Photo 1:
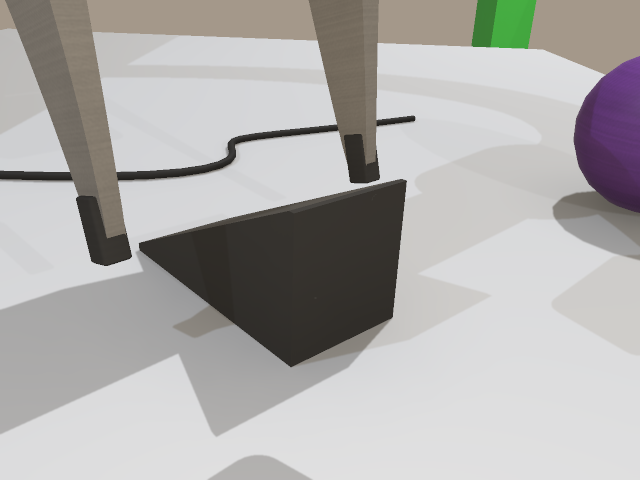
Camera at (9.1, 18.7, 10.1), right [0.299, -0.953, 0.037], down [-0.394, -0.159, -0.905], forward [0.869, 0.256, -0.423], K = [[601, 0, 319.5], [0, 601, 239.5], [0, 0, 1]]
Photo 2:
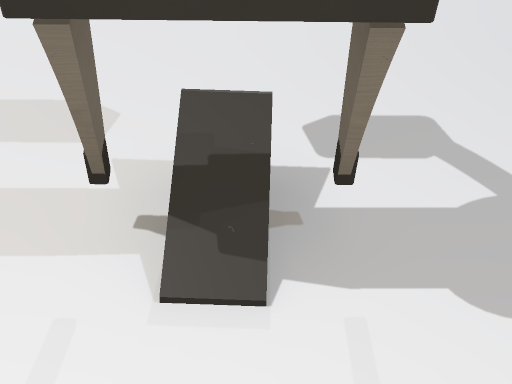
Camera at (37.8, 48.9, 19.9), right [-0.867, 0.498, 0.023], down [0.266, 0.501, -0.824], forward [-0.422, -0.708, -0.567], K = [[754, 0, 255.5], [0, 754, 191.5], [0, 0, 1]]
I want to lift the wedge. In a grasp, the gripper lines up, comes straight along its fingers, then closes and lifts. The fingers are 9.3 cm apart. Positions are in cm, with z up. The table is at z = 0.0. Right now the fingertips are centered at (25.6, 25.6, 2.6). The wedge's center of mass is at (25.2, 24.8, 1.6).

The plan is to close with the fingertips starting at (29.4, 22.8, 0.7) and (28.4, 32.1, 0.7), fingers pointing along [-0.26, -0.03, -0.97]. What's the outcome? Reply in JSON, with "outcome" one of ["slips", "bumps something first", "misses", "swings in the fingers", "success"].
{"outcome": "slips"}
